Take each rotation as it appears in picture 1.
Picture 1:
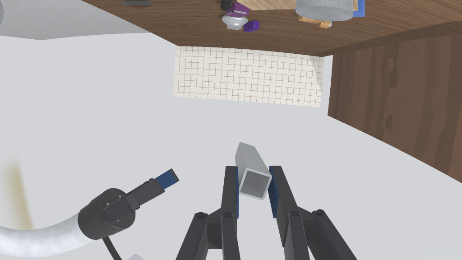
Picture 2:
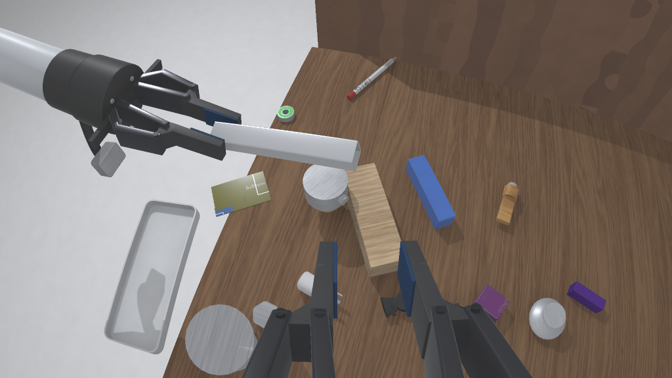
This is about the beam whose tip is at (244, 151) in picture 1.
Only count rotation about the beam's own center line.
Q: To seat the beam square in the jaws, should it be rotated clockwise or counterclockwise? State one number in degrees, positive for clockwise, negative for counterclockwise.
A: -17.9

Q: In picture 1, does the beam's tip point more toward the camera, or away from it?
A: Away

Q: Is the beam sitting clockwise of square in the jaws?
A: Yes
